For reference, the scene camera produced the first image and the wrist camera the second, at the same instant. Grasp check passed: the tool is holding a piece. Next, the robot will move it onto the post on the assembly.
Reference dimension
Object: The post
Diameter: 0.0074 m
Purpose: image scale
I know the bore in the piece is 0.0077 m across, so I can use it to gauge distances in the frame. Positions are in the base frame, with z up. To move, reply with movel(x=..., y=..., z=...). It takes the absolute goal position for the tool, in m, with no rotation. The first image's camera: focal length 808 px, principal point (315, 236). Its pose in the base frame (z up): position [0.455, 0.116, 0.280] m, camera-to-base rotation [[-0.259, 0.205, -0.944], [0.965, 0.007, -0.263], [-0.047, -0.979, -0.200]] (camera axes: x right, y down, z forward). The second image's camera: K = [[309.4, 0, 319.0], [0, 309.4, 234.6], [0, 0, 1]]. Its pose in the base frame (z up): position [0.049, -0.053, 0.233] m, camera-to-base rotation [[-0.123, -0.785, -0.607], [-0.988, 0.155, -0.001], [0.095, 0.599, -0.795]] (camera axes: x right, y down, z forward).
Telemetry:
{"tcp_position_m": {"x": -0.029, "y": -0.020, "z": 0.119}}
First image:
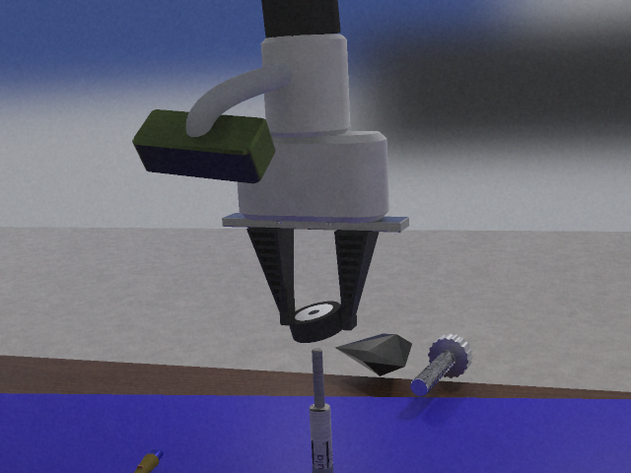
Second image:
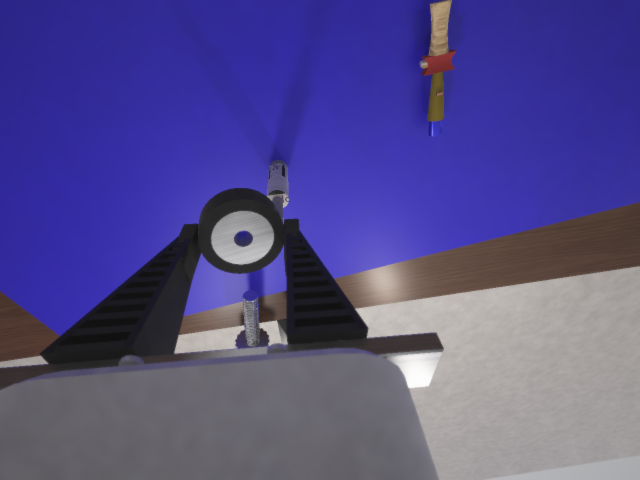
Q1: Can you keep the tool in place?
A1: movel(x=-0.029, y=-0.020, z=0.119)
